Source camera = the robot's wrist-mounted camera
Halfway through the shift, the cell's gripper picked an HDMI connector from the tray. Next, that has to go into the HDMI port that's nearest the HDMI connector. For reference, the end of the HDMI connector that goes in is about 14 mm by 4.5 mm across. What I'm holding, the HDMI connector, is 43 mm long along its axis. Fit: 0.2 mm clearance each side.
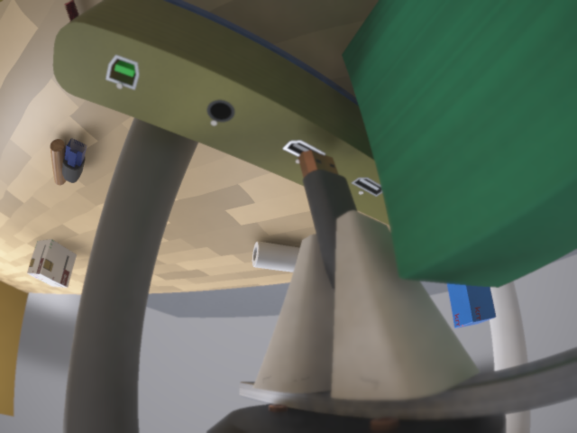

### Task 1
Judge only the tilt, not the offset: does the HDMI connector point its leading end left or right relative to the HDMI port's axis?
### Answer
left
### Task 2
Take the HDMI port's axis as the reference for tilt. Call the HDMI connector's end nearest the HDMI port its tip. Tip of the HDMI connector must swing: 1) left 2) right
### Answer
2
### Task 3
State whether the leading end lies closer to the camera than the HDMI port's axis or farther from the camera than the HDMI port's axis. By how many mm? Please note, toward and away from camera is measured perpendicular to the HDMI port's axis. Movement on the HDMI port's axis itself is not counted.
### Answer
2 mm closer
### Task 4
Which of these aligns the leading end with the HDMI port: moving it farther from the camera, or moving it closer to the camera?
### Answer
farther
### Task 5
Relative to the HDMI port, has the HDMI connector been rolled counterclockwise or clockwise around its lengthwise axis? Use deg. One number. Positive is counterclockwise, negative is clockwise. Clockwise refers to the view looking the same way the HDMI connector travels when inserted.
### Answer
0
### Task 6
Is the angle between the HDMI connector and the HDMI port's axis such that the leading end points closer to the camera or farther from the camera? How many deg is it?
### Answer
7° closer
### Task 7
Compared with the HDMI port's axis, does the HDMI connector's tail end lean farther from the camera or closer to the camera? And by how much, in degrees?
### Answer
7° farther
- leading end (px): (317, 157)
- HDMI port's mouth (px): (307, 152)
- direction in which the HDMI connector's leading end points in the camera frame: [-0.19, -0.88, 0.43]
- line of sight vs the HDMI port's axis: 46°
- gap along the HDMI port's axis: 4 mm
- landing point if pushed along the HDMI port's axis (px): (317, 148)
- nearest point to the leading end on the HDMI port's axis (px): (307, 161)
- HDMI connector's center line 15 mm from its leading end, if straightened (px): (321, 193)
